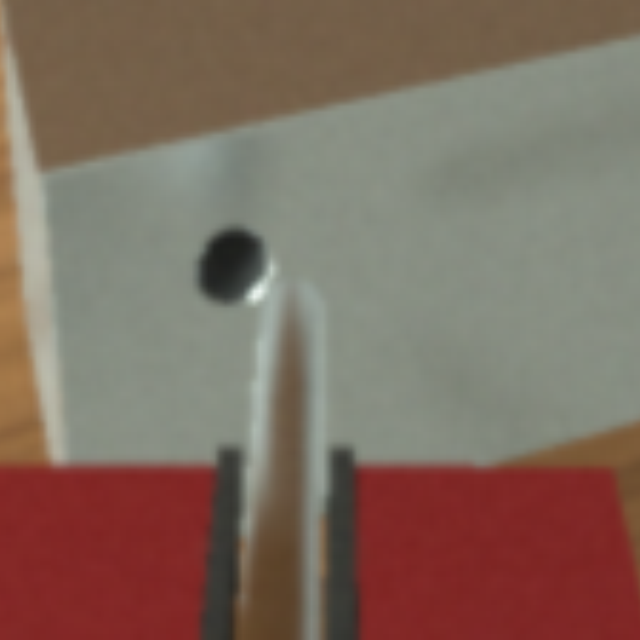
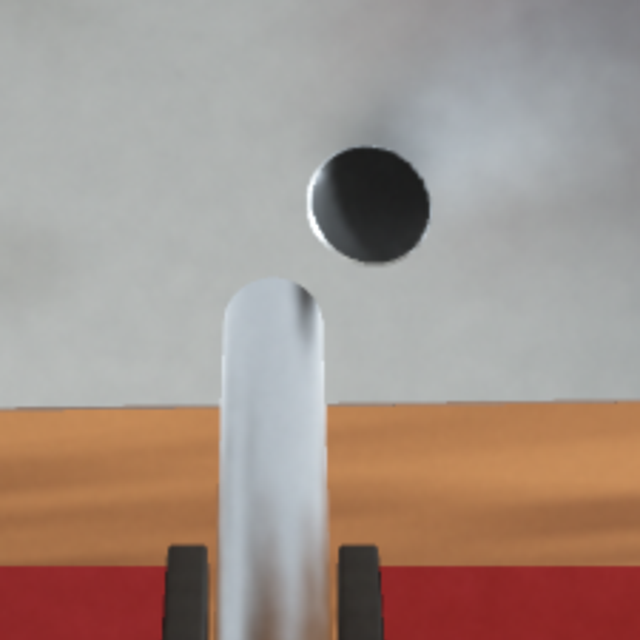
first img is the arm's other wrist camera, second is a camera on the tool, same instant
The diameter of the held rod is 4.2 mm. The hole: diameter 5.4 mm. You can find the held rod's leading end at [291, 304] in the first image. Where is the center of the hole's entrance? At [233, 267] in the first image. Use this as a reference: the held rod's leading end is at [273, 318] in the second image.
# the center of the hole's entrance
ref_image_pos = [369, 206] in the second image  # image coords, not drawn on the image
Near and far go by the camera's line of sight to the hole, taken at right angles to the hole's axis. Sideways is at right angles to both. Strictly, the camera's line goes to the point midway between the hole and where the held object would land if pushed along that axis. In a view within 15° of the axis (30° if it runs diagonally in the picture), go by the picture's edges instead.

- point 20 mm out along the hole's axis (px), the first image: [298, 432]
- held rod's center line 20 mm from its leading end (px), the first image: [284, 494]
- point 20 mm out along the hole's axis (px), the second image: [255, 383]
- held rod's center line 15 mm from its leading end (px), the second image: [273, 471]
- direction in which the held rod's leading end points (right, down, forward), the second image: [0.00, -0.53, 0.85]
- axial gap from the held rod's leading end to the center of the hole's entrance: 9.1 mm
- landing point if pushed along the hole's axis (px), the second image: [323, 242]
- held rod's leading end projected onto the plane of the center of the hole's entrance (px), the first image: [262, 237]

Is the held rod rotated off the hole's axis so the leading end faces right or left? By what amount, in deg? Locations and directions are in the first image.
right, 13°

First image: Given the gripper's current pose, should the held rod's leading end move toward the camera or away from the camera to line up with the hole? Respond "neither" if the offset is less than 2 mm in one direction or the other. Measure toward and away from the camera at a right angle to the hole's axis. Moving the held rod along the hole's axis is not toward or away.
neither

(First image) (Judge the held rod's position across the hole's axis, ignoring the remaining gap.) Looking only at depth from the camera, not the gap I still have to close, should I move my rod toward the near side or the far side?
Toward the far side.

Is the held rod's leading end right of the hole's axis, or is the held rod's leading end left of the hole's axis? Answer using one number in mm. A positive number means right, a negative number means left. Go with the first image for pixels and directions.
2.6

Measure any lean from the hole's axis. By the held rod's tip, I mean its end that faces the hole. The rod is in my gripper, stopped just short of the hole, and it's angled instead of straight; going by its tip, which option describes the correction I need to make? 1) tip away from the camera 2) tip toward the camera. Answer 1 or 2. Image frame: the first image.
2

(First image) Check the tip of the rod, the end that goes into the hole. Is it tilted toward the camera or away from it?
Away from it

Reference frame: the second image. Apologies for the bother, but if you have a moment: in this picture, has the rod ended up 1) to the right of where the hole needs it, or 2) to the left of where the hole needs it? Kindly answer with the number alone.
2

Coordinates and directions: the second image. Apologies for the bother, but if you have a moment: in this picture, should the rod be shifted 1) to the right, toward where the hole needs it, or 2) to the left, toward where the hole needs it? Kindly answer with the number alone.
1
